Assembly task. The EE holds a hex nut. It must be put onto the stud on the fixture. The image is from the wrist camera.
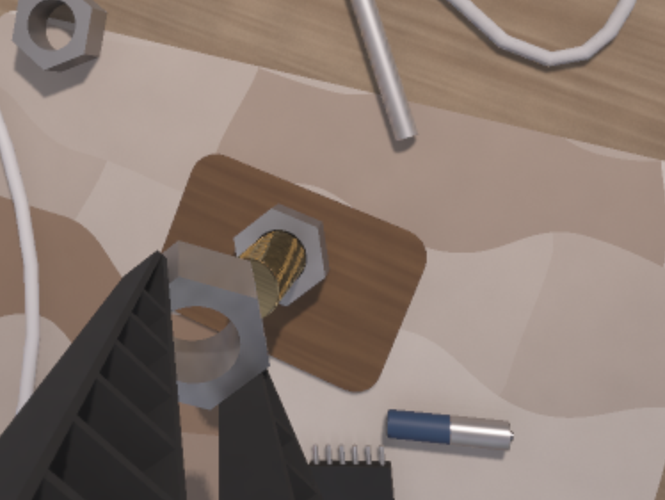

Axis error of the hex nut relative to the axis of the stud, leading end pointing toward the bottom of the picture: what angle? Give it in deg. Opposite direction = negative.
-19.3

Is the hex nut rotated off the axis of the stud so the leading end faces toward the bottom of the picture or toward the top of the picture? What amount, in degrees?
Up, 19.3 deg

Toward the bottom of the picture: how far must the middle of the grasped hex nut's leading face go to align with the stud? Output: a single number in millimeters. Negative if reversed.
6
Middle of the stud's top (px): [247, 290]
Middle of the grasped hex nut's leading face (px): [193, 304]
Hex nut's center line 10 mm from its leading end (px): [194, 327]
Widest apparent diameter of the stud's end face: 60 px
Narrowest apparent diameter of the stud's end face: 57 px
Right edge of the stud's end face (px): [277, 291]
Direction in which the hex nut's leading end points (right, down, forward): [-0.04, -0.35, 0.93]
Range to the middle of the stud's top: 25.6 cm
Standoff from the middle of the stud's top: 49 mm
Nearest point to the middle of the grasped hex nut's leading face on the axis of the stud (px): [208, 331]
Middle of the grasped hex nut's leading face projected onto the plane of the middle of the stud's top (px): [235, 268]
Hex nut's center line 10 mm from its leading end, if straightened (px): [182, 314]
